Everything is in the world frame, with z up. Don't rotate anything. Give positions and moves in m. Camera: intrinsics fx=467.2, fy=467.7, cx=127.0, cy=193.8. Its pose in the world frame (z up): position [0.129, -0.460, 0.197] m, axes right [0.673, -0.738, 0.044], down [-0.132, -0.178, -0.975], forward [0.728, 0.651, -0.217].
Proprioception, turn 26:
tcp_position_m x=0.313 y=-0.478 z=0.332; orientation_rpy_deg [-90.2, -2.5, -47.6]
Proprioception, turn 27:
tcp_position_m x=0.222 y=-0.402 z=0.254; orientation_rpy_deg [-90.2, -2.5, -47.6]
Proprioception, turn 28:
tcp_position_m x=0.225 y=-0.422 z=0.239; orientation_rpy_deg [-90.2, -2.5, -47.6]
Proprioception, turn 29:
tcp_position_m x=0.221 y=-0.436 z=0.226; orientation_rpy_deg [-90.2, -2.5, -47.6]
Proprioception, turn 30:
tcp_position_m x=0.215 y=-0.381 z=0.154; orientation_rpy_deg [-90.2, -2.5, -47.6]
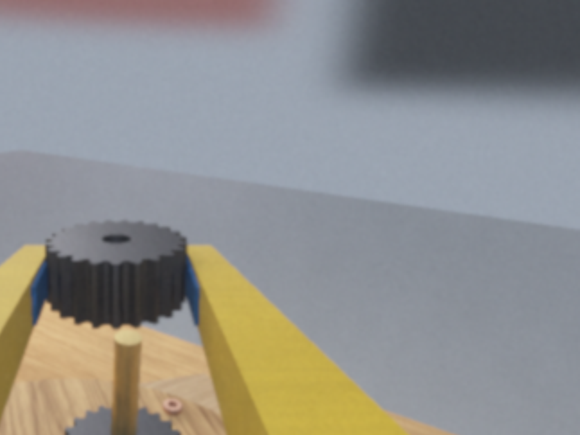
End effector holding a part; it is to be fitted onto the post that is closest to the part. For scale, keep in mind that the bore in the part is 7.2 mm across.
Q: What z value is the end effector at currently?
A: 0.154 m
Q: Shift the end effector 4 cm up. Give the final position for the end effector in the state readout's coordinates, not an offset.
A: x=0.215 y=-0.381 z=0.194
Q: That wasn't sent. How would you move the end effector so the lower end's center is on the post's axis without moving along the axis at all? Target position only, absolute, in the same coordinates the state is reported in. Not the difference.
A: x=0.217 y=-0.383 z=0.154
